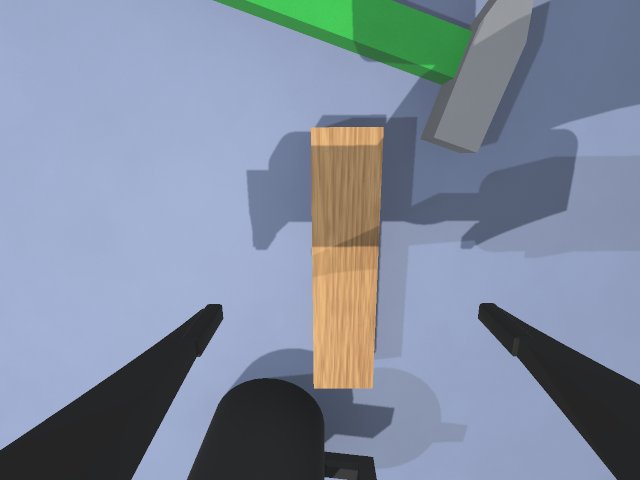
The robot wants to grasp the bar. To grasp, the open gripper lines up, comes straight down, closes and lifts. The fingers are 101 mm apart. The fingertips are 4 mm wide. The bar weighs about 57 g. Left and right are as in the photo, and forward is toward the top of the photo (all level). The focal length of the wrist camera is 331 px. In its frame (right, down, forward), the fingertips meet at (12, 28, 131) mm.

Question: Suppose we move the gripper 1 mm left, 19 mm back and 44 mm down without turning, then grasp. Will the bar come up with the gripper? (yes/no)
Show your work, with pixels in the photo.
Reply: Open fingertips: (247, 305) and (434, 304)
Their height above the table: 7 mm
Way in: clear.
The fingers overlap it by 17 mm from their tips.
Width at the pads: 29 mm
Once gripped, the pads press on it head-on.
Weight: about 57 g
Center of mass: (343, 263), 26 mm horizontally from the middle of where it's gripped
The pads can hold that.
Answer: yes
